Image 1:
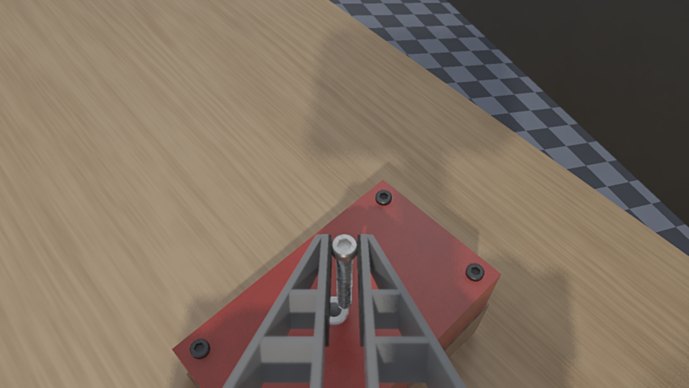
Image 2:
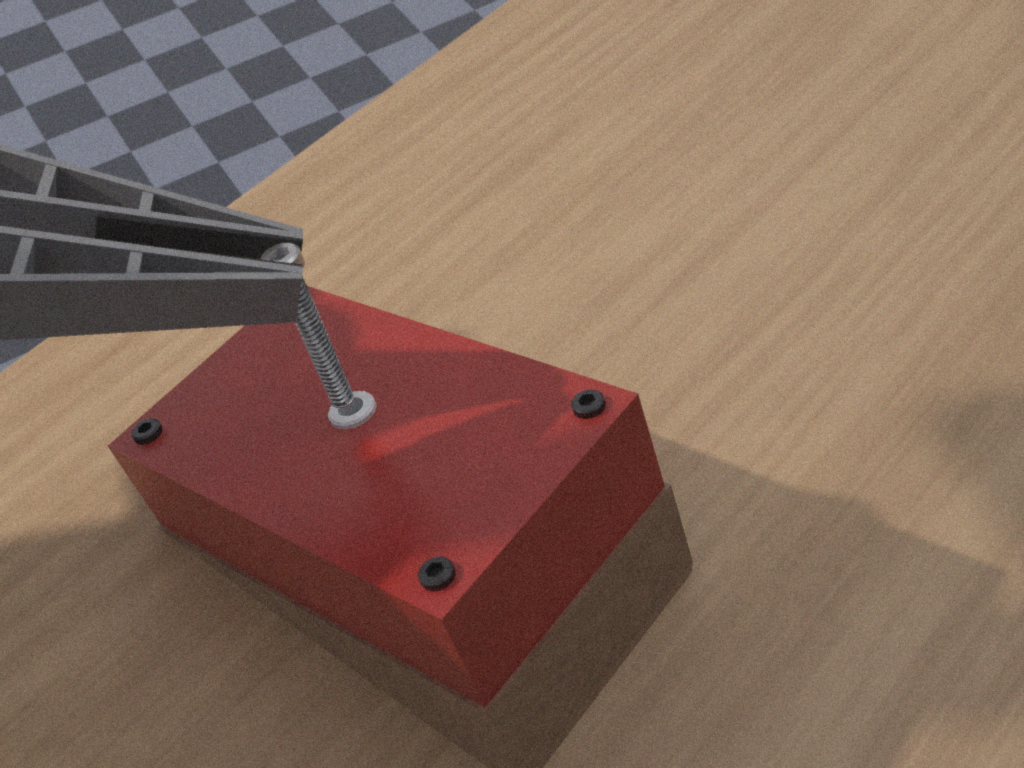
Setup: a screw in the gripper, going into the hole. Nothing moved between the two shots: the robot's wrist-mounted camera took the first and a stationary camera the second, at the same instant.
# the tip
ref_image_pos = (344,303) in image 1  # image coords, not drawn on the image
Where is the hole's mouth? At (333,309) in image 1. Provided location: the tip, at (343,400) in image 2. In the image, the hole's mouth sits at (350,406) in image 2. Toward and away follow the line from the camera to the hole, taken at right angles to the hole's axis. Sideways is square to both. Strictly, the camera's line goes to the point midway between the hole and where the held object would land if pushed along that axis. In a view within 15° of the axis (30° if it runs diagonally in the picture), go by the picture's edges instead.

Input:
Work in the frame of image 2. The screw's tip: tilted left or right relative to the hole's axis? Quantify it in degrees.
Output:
Left, 2°

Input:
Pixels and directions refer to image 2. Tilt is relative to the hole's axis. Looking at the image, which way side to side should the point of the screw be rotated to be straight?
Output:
Right

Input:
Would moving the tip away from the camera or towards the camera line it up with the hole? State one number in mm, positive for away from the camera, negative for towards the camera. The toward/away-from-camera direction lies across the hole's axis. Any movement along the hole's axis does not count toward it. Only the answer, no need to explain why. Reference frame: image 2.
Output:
+2.8

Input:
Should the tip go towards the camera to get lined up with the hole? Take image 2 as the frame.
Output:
No
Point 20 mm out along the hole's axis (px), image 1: (332,276)
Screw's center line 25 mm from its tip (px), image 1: (344,254)
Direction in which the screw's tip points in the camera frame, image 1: [0.00, 0.61, 0.79]
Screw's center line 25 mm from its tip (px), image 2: (289,278)
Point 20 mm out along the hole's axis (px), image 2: (305,314)
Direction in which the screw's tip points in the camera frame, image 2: [0.23, 0.73, 0.64]
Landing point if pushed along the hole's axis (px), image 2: (351,417)
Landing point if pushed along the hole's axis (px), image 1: (344,308)
